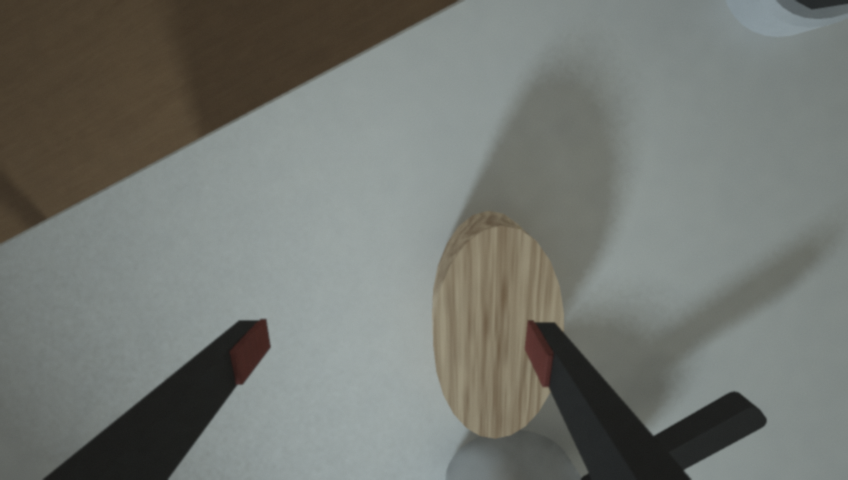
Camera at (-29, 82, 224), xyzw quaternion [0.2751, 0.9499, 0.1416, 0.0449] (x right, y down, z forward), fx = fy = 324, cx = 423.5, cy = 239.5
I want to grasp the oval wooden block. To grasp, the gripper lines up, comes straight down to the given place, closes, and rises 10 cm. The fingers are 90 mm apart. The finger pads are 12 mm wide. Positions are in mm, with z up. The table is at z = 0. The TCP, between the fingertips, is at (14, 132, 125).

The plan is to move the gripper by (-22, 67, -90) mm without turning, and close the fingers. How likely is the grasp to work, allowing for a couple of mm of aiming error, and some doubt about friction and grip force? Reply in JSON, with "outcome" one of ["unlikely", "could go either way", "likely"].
{"outcome": "could go either way"}

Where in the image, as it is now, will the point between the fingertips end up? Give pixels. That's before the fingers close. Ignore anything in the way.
(493, 314)

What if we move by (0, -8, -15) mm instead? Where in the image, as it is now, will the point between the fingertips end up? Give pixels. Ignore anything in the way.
(388, 295)

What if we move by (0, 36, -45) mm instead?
(443, 334)
